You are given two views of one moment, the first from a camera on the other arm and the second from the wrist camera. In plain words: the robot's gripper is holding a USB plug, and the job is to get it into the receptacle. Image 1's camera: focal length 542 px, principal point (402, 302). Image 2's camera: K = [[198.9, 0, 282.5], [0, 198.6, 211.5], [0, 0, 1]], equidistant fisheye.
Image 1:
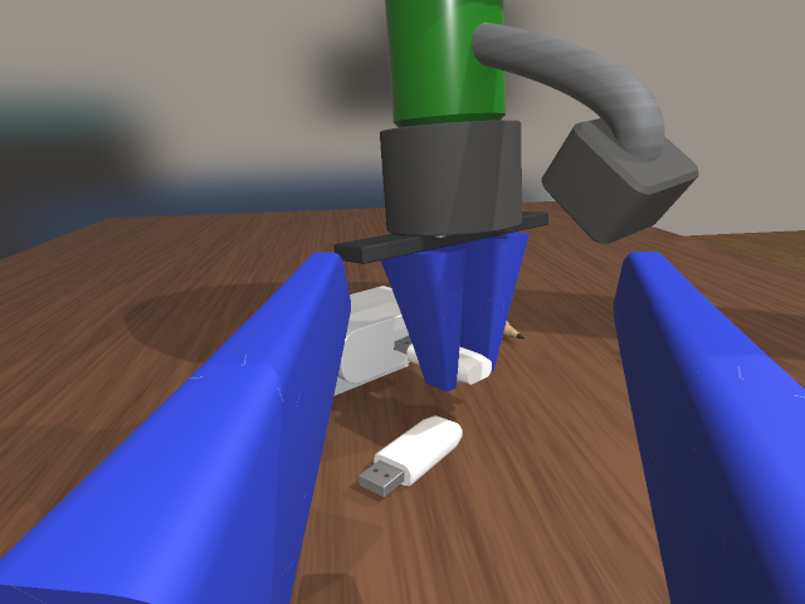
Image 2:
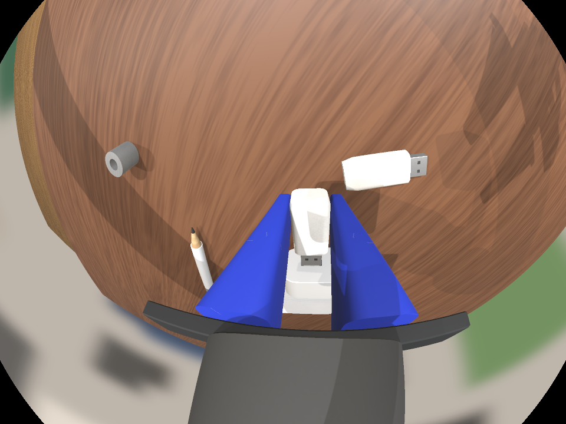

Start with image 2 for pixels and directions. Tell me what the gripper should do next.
It's lined up and straight, so guide it straight in.
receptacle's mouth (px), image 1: (403, 342)
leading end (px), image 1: (403, 342)
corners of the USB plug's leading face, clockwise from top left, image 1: (394, 341), (412, 335), (412, 343), (394, 349)
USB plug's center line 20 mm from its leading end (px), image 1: (432, 353)
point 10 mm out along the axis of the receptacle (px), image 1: (417, 347)
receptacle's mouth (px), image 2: (311, 262)
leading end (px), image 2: (311, 262)
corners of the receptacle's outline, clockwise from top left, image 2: (301, 259), (321, 259), (321, 265), (300, 265)
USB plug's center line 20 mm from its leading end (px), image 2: (311, 239)
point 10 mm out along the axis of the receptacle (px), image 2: (311, 251)
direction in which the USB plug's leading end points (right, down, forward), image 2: [0.11, 0.79, 0.60]
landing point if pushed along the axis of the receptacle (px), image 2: (311, 262)
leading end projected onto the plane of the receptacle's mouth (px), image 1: (403, 342)
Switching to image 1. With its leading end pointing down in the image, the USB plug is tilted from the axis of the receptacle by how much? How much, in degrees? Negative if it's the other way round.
0.0
